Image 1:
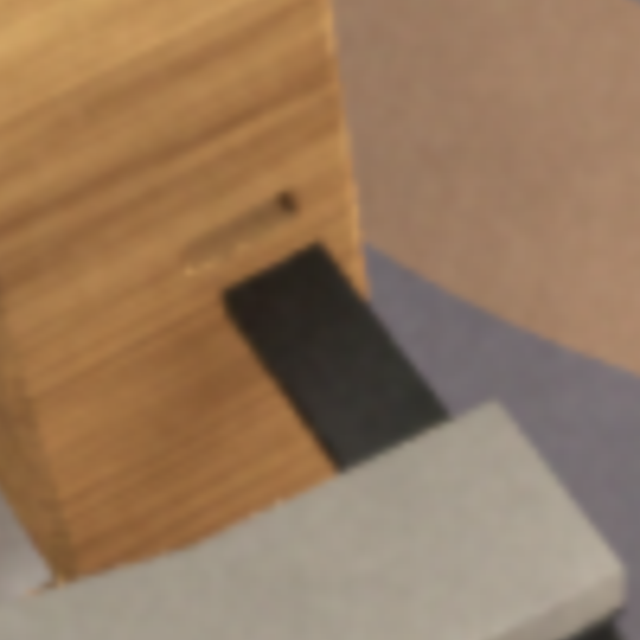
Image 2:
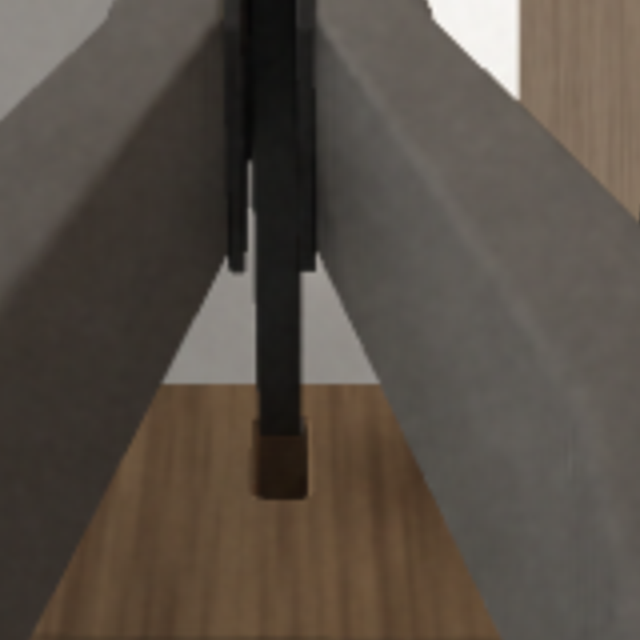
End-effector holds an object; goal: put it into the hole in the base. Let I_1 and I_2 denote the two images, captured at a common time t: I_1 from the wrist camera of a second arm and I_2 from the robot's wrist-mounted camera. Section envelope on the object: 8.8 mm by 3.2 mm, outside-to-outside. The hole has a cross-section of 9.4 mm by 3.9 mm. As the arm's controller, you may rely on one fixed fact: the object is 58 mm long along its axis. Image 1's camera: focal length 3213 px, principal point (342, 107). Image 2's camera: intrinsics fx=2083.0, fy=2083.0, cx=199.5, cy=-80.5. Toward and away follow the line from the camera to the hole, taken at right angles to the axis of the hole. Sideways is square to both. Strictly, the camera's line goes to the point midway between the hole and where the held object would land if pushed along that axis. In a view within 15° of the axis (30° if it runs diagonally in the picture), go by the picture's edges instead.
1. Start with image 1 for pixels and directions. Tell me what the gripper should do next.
It's lined up and straight, so guide it straight in.
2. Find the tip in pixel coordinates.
(271, 275)
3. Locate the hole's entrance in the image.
(241, 232)
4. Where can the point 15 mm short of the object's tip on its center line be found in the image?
(372, 414)
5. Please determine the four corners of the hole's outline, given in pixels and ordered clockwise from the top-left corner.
(184, 245), (292, 189), (297, 220), (190, 275)
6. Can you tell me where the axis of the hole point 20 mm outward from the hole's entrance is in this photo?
(374, 416)
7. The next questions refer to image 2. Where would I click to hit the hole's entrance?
(281, 456)
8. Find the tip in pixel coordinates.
(280, 402)
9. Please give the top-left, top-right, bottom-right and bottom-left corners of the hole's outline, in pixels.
(256, 418), (307, 418), (308, 496), (254, 495)
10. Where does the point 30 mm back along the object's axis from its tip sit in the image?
(274, 32)
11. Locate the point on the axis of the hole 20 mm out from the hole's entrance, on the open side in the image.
(277, 221)
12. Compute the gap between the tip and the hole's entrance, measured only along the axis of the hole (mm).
5 mm
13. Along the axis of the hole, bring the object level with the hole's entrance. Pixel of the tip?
(281, 456)
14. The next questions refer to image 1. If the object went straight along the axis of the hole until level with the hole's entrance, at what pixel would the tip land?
(240, 232)
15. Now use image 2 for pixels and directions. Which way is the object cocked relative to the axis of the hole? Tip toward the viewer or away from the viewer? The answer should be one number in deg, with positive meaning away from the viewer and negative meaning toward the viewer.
0.0
